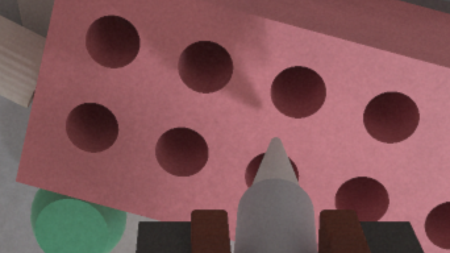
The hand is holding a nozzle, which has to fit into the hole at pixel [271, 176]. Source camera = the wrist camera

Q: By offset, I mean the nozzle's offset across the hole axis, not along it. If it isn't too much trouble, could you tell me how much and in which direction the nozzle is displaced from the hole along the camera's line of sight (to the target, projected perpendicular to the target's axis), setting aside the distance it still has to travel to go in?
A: 13 mm toward the camera

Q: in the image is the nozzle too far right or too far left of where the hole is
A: too far right
